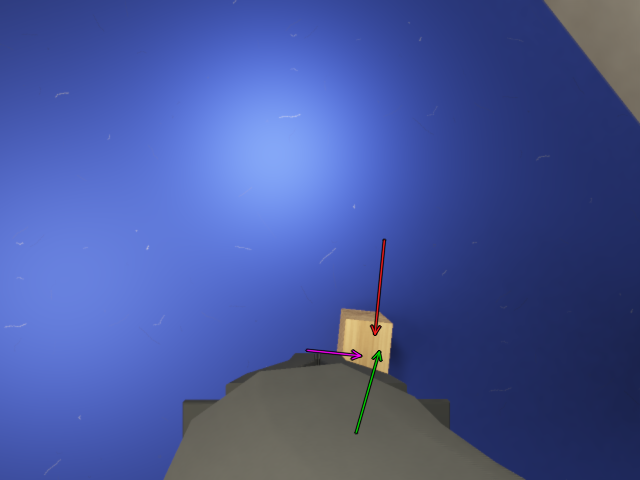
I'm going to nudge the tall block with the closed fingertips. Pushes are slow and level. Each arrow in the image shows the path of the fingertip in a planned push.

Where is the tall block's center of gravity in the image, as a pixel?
[361, 344]
